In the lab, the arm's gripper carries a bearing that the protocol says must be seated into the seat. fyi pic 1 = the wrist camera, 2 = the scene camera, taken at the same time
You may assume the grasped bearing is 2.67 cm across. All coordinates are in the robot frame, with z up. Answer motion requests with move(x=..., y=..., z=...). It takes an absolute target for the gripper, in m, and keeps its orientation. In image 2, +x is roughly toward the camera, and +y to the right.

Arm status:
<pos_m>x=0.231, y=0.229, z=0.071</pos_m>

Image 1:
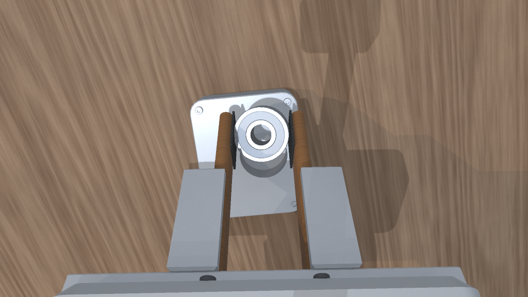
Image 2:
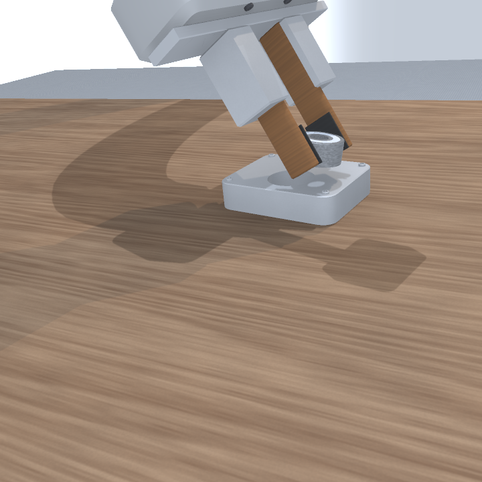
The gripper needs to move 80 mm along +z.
move(x=0.231, y=0.229, z=0.151)
